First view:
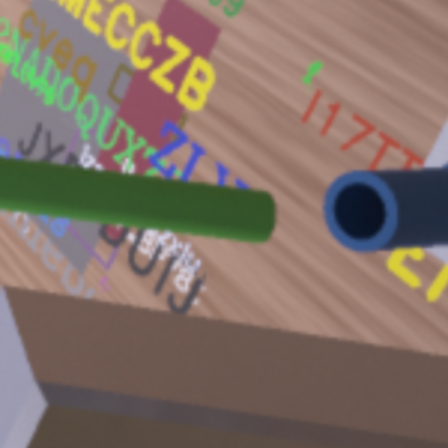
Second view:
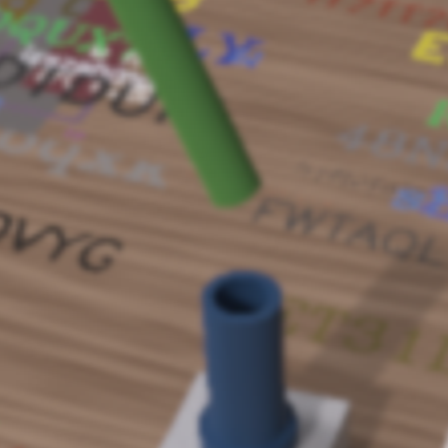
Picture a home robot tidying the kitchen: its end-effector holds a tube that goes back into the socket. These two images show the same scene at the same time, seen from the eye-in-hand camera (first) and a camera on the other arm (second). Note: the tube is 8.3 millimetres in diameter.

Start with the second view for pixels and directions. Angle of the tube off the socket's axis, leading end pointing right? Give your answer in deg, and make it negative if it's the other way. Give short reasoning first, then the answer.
Leading end at x=236, y=191
30 mm back along its center line: x=154, y=26
If it were straight, that would be at x=228, y=22
The difference has a component of 75.0 px left
At about 7.07 px/mm, that's 75.0 / 7.07 = 10.6 mm
Its tail end leans asin(10.6 / 30) = 21° that way, so its leading end points right
Answer: 21
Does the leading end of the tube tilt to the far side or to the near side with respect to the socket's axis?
Near side
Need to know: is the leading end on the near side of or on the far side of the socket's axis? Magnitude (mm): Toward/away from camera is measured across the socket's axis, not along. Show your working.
The second view: leading end at x=236, y=191, socket at x=241, y=296
The first view: leading end at x=262, y=217, socket at x=359, y=211
Let g be the gap along the axis, d the offset away from the second view's camera, and s the offset to the right in the second view
s ≈ 0.0 mm
In the second view it looks 16.1 mm out along the axis: 0.76 g + 0.65 d = 16.1
In the first view it looks 0.0 mm across the axis (down is positive): -0.96 d + 0.27 s = 0.0
Solving: g = 21.2 mm, d = 0.0 mm
Answer: 0.0 mm
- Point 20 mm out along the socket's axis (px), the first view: x=268, y=216
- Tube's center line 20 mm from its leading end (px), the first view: x=136, y=200
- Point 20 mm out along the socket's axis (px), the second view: x=237, y=197
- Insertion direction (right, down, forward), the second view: [-0.03, 0.75, 0.67]
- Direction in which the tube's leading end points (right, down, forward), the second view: [0.33, 0.74, 0.59]
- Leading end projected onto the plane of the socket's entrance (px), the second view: x=242, y=296
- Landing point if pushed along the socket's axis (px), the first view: x=359, y=211
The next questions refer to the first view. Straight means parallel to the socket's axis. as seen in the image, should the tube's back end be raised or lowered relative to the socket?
it should be lowered.
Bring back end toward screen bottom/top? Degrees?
Toward screen bottom, 11°
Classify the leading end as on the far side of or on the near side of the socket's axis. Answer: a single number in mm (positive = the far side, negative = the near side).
0.0
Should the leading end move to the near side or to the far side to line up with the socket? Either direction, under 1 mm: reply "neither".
neither
